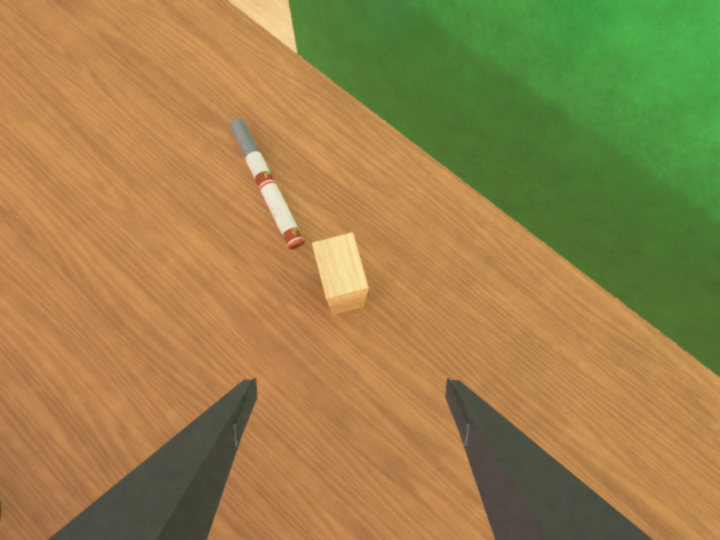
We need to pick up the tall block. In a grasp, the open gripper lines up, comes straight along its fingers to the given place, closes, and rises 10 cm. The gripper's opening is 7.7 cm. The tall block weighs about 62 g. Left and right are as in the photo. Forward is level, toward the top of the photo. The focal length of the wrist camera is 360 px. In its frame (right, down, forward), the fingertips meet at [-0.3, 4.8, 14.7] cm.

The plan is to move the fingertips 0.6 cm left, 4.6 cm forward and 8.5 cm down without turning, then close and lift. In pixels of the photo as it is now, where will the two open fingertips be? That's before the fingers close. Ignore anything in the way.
[284, 305] and [399, 306]

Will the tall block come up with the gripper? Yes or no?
No

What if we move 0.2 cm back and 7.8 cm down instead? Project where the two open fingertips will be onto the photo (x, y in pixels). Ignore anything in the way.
[288, 381] and [413, 381]

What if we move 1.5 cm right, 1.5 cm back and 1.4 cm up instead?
[285, 435] and [498, 435]

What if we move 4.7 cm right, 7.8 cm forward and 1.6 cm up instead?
[372, 195] and [554, 198]

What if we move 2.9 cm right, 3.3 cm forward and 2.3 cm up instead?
[327, 299] and [534, 300]

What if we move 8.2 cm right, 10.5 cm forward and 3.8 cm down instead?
[426, 193] and [556, 195]

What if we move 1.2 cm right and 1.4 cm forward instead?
[289, 353] and [473, 354]

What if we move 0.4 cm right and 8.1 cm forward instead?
[277, 203] and [444, 205]

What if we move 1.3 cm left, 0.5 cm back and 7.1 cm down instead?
[263, 386] and [393, 386]
